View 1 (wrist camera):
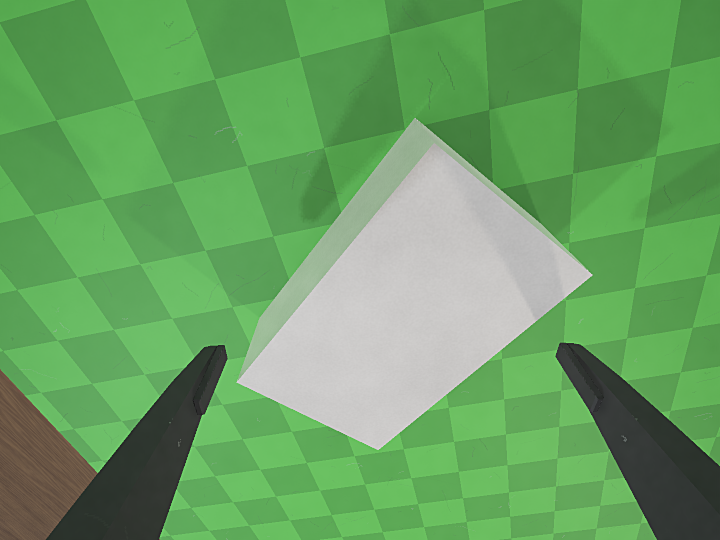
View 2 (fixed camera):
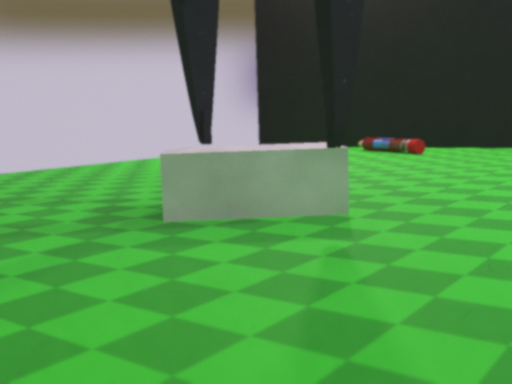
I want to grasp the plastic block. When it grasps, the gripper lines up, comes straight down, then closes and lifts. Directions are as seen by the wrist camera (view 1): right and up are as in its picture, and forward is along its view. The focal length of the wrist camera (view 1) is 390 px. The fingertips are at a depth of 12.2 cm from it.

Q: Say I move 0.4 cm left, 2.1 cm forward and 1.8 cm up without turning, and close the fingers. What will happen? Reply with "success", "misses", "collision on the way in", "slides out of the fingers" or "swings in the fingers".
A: success
